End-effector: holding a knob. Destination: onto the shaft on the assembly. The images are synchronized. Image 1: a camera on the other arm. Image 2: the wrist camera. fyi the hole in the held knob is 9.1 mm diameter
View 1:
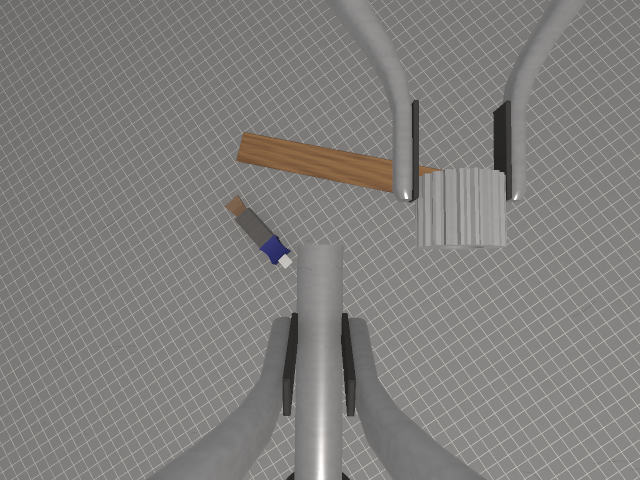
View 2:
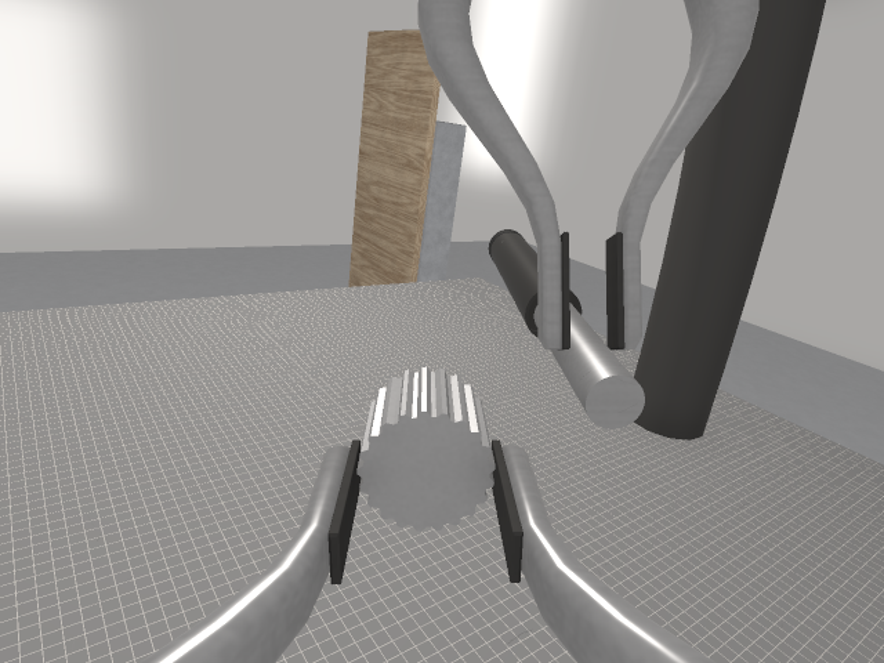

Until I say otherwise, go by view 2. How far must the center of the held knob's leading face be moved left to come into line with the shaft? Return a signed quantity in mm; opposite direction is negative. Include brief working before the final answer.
Leading end at [426, 421], shaft at [615, 402]
Gap along the axis ≈ 0.1 mm
Pushed straight on, it lands at [426, 420]
Its miss has a component of 184.5 px left
Scale that way ≈ 6.83 px/mm
Offset = 184.5 / 6.83 = 27.0 mm
Answer: -27.0
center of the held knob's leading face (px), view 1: [459, 247]
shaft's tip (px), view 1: [320, 245]
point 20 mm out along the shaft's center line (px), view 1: [321, 143]
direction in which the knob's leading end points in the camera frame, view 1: [-0.01, 1.00, -0.08]
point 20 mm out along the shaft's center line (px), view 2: [669, 480]
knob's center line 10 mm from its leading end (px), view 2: [426, 457]
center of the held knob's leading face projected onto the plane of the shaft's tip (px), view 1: [459, 248]

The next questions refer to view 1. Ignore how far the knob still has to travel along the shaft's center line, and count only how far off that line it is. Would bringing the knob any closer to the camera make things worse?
No

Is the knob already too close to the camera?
No
